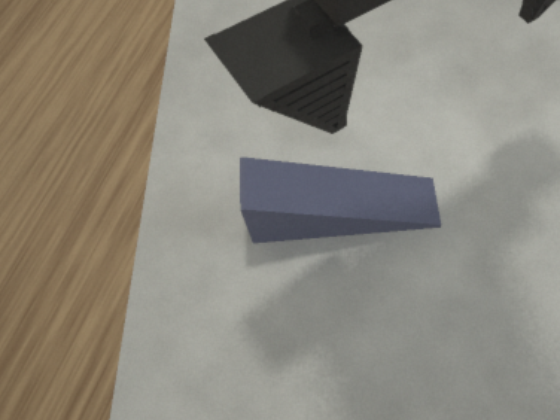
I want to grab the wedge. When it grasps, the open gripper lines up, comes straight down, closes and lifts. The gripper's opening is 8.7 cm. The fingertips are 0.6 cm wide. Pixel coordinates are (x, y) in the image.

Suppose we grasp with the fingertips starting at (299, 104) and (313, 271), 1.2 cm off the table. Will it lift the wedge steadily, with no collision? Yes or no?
Yes
